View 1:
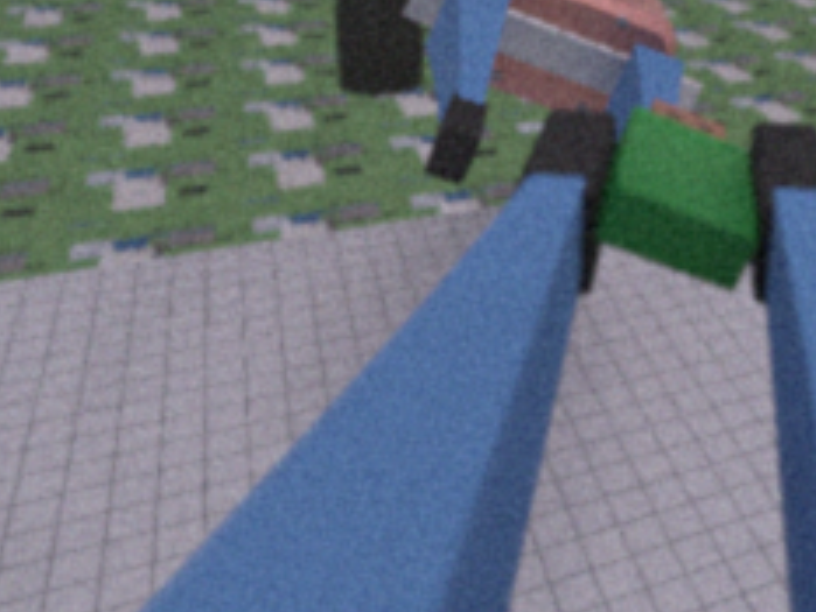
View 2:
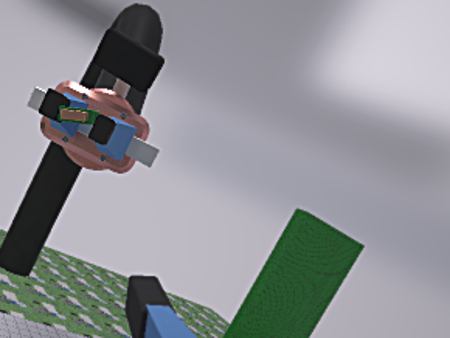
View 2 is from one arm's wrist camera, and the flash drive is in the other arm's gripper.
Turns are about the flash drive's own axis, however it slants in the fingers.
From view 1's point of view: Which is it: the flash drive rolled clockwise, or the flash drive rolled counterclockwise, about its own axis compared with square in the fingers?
Clockwise
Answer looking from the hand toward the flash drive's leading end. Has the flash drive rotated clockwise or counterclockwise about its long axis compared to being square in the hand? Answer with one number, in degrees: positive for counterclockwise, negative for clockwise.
-19
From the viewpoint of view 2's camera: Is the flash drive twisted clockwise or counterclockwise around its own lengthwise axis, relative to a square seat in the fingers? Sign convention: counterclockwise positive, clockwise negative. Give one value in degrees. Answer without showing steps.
19
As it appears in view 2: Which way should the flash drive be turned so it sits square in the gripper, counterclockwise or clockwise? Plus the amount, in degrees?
19 degrees clockwise
